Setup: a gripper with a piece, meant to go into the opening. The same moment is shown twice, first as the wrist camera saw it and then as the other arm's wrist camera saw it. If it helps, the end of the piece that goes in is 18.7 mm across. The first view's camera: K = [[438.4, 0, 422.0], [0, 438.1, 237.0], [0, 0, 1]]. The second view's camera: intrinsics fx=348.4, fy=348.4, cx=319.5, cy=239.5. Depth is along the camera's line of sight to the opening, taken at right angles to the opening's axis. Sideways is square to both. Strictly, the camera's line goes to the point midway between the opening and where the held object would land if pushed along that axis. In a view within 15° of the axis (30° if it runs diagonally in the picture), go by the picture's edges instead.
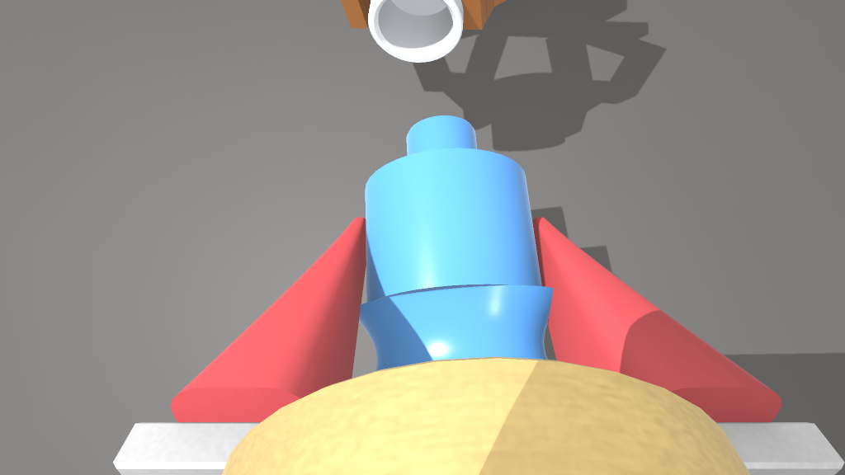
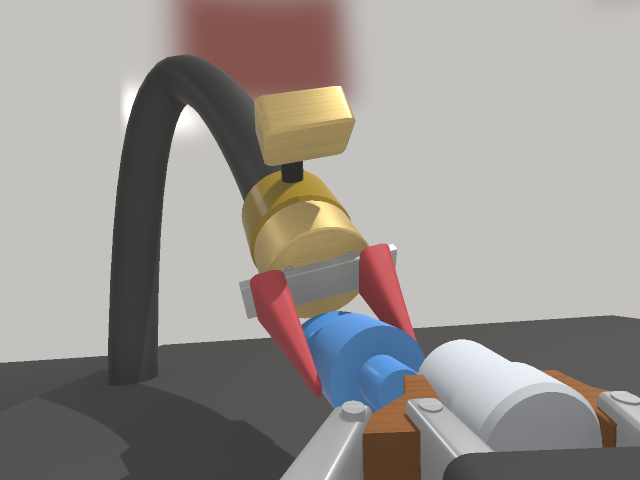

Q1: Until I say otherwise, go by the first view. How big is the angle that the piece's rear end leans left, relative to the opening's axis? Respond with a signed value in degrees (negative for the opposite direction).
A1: -8

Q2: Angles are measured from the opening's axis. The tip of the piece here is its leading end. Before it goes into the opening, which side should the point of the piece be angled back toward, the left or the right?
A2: It should be angled back toward the right.

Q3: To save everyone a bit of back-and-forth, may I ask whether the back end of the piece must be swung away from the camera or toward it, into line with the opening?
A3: Toward

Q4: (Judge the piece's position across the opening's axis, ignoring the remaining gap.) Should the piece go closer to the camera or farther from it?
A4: Closer

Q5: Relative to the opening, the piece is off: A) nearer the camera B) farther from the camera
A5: B

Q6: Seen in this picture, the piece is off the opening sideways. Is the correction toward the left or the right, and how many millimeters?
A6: Toward the left, 9 mm

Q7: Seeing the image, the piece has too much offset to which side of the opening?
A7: The right

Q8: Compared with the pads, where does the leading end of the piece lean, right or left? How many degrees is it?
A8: 3 degrees left
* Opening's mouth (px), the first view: [415, 27]
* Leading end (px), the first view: [440, 134]
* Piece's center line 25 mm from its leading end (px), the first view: [447, 220]
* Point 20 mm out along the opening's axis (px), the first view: [408, 85]
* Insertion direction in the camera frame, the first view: [0.08, -0.91, 0.40]
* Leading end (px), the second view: [402, 396]
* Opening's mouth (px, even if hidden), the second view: [457, 384]
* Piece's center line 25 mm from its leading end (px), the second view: [371, 372]
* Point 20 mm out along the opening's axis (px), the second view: [423, 355]
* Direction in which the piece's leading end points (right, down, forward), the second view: [0.27, -0.04, -0.96]
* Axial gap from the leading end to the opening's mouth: 24 mm
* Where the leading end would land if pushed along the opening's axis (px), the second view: [436, 440]
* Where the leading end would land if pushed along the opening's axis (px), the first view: [445, 68]
